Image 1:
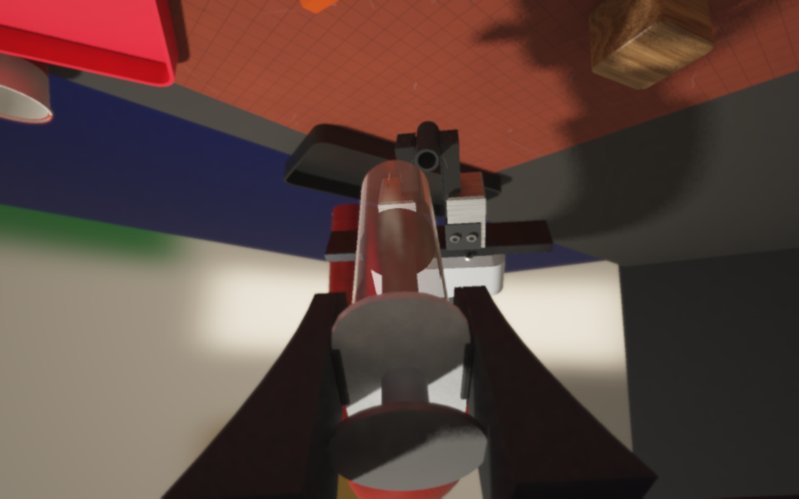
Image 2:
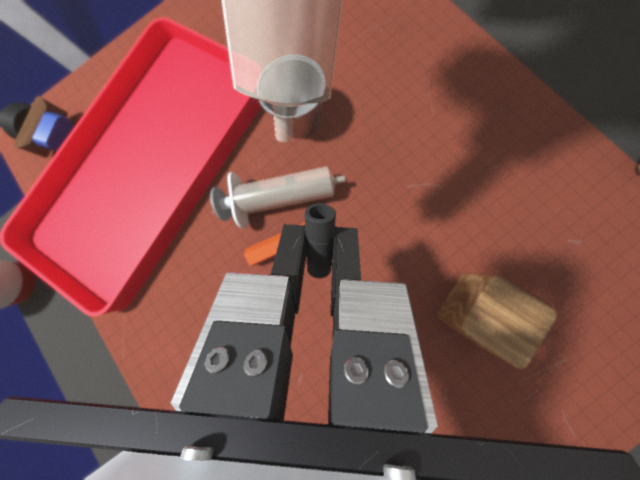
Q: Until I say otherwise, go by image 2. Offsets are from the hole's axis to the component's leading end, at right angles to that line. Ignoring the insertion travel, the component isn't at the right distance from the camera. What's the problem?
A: It's too far from the camera.

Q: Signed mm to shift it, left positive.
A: -10.3 mm

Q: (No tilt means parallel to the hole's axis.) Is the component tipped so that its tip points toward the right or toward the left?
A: Its tip points toward the left.

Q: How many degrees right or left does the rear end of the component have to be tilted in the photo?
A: 6° left.
